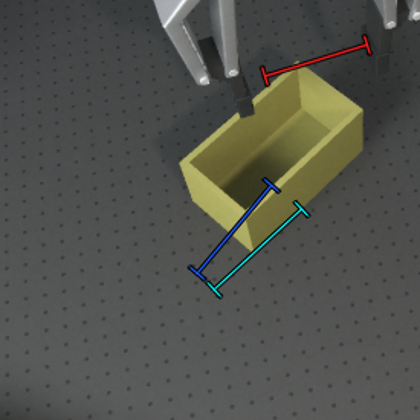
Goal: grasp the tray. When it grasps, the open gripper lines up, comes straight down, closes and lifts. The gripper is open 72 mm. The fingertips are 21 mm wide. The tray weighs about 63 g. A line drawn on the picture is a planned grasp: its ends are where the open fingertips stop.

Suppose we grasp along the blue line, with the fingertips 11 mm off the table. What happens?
It's held firmly, and lifts cleanly.
